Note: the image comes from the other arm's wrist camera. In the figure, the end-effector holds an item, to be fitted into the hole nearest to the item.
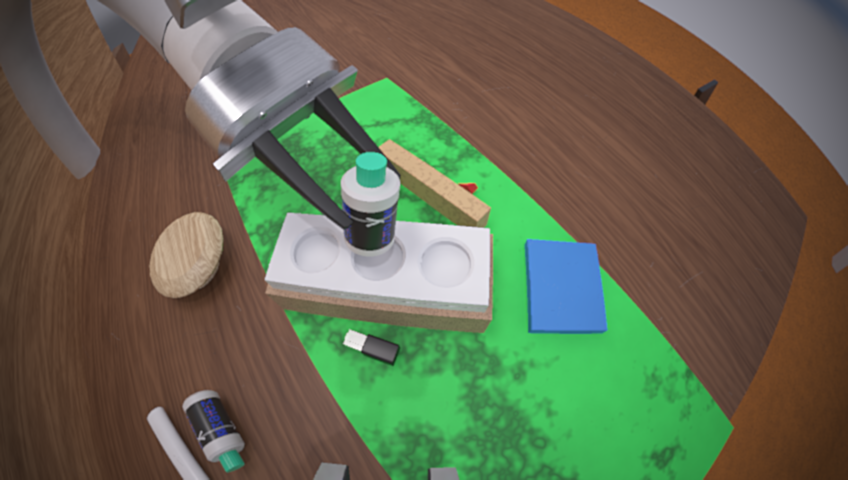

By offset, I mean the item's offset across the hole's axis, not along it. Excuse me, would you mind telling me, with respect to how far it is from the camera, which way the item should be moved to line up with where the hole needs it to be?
Nearer the camera
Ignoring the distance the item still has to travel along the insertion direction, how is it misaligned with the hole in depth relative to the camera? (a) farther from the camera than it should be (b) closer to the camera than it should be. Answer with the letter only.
a
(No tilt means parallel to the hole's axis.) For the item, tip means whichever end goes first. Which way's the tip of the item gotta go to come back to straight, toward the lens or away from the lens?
Away
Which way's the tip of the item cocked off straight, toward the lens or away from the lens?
Toward
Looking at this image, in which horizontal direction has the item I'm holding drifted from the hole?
To the left.
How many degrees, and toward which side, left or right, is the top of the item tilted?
11 degrees, right
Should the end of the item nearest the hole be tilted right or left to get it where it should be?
right
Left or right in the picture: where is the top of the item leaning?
Right
